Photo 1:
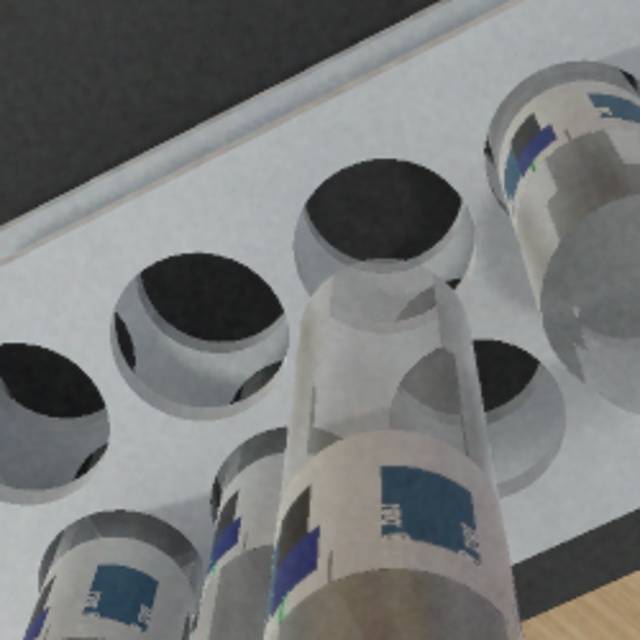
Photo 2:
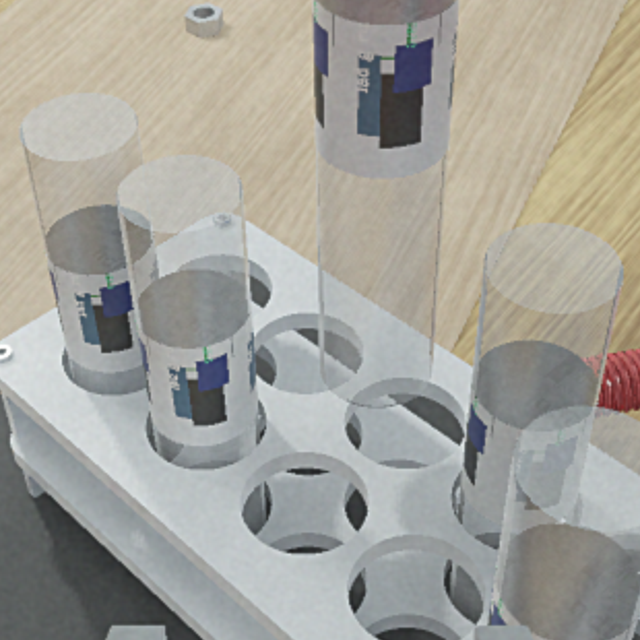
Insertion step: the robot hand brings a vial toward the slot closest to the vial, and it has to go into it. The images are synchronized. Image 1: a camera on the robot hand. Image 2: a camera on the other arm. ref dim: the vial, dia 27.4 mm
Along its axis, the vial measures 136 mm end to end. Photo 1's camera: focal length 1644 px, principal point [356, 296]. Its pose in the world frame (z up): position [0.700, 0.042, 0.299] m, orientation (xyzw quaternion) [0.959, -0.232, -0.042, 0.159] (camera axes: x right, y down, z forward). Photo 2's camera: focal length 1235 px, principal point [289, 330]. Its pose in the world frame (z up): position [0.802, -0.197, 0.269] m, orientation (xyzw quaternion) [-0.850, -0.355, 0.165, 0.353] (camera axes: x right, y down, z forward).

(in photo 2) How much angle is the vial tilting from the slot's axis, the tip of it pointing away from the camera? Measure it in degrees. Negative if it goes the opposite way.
0

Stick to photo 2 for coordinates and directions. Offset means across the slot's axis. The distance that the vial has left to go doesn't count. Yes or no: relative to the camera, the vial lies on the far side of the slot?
No

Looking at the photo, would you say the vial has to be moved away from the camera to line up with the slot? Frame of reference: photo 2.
Yes
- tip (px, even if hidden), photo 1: [384, 338]
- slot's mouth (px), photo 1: [385, 247]
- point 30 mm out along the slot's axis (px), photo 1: [387, 305]
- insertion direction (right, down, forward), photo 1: [0.01, -0.32, 0.95]
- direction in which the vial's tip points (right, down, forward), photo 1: [0.01, -0.32, 0.95]
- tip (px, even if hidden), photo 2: [375, 369]
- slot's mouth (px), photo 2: [405, 421]
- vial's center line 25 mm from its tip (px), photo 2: [377, 293]
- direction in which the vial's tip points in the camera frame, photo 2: [0.03, 0.72, 0.70]
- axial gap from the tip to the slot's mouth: 22 mm
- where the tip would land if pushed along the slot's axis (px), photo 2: [374, 428]
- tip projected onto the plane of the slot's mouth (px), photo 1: [383, 293]
